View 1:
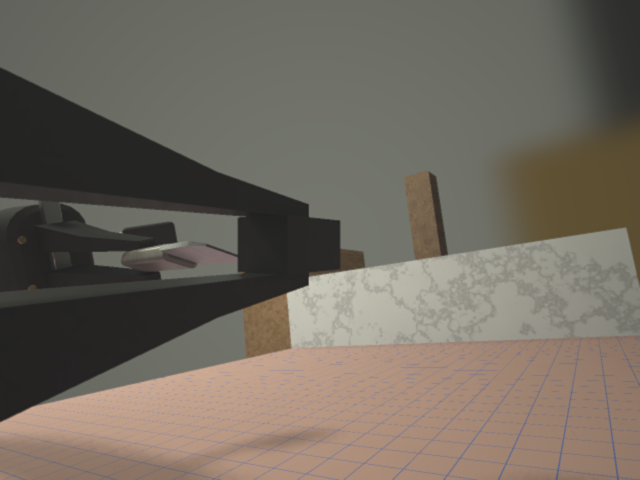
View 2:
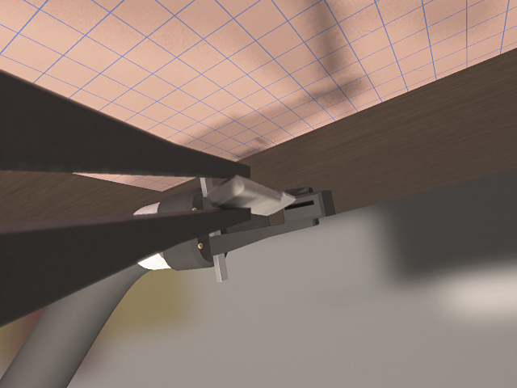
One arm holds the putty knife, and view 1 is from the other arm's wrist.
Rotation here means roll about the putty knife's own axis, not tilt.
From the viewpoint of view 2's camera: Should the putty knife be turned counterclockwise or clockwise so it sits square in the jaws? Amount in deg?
29 degrees clockwise
